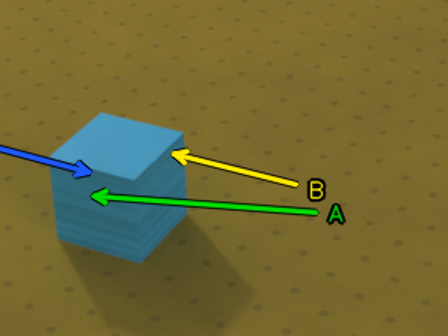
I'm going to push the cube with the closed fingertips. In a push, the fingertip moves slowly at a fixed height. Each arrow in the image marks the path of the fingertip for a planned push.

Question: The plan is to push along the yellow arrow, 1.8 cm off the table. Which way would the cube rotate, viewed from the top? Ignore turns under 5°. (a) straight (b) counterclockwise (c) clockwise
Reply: b
